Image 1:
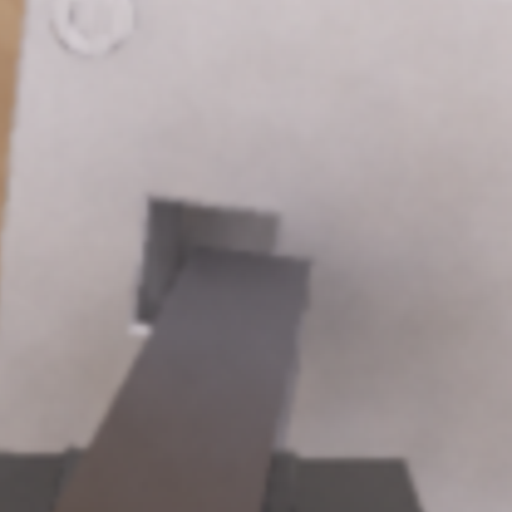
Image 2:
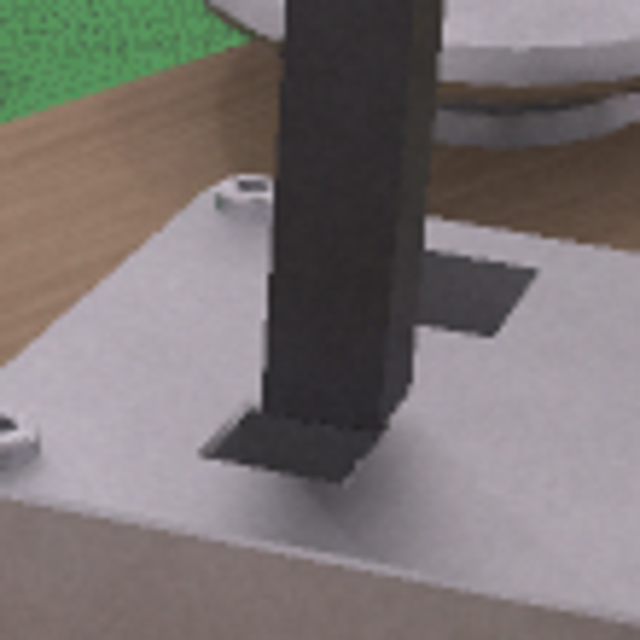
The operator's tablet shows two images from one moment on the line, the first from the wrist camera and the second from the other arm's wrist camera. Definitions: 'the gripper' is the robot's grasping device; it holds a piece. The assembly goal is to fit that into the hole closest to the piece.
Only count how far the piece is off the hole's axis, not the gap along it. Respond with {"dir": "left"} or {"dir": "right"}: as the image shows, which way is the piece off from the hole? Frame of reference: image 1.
{"dir": "right"}
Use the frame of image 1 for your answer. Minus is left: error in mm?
3.4 mm
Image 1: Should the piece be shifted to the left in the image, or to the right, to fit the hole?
It should be shifted to the left.
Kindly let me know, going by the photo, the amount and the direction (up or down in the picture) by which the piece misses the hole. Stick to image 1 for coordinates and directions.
Down, 2.4 mm
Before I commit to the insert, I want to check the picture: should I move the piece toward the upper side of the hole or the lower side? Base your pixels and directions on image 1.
Move it toward the upper side in the picture.
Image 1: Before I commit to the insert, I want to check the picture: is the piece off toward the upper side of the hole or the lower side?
It's off toward the lower side in the picture.
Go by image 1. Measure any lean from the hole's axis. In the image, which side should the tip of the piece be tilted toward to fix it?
Right
